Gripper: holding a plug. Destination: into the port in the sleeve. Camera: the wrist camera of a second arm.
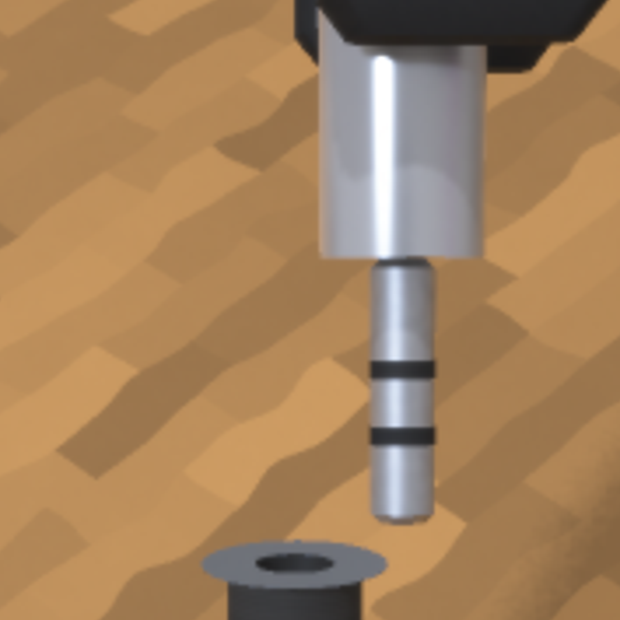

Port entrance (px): x=294, y=564
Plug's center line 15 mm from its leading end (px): x=402, y=238
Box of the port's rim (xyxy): [254, 554, 334, 574]
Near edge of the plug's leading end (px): x=402, y=524
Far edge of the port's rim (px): x=295, y=554
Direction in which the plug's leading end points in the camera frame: [0.00, 0.98, 0.21]
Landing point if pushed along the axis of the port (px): x=402, y=548

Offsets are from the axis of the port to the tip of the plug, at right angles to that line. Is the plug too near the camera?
No

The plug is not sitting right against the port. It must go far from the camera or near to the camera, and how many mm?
Near to the camera, by 3 mm.

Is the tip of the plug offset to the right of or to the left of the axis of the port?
Right

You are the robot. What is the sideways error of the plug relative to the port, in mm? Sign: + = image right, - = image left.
+6 mm

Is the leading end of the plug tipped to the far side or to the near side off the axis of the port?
Near side

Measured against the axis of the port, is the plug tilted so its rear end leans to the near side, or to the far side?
Far side
